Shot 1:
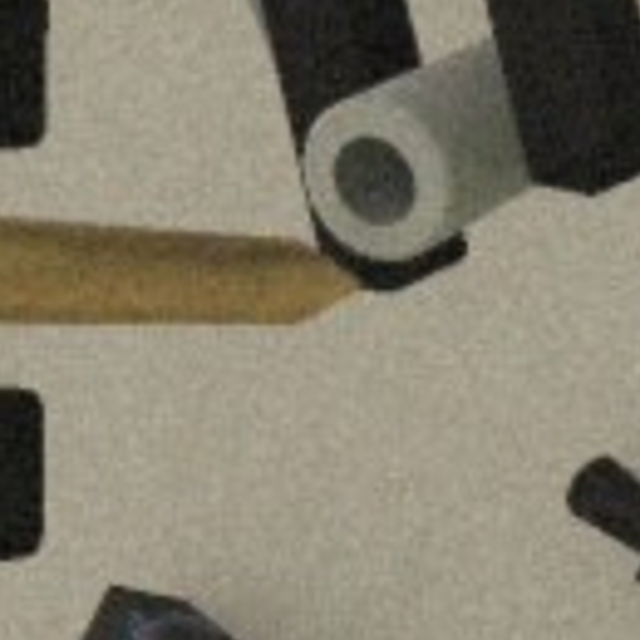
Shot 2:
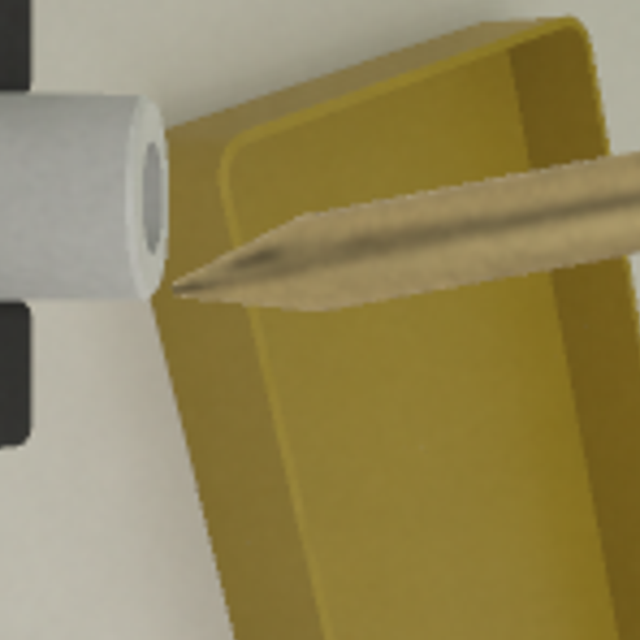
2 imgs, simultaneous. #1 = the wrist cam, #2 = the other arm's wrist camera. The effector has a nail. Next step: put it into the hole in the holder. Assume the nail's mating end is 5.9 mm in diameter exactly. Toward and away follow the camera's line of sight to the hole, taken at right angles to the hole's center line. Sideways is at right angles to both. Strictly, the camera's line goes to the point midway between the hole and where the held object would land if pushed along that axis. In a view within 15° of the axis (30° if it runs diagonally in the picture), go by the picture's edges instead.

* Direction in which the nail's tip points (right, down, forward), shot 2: [-0.97, 0.18, 0.16]
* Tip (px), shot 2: x=175, y=289
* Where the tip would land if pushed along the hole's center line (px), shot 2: x=169, y=289
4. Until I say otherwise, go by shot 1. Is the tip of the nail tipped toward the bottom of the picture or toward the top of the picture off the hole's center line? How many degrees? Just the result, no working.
Down, 17°
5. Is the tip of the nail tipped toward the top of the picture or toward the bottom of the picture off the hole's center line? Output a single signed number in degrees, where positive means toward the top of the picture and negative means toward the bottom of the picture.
-17
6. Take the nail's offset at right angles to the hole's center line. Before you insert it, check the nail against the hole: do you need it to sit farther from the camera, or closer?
Closer
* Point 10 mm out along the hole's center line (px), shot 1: x=293, y=223
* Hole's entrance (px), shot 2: x=152, y=197
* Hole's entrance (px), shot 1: x=374, y=181
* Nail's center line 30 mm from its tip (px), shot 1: x=83, y=273
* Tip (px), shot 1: x=356, y=284
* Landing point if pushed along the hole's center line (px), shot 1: x=359, y=283
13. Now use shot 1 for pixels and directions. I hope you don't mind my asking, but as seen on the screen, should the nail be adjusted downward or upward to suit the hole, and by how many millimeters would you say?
Upward, 5.7 mm
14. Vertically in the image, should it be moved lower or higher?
Higher
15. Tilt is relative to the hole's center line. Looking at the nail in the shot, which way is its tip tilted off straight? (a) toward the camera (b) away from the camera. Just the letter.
b
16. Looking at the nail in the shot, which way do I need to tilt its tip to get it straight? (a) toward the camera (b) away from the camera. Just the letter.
a
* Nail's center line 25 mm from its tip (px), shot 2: x=566, y=215
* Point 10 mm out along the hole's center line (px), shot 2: x=329, y=198
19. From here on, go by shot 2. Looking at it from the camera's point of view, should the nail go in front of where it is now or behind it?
front
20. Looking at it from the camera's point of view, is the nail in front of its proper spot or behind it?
behind
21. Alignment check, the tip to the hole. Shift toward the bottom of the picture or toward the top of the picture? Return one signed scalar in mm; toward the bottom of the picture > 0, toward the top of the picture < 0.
-5.5
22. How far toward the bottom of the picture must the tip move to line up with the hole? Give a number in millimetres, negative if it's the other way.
-5.5
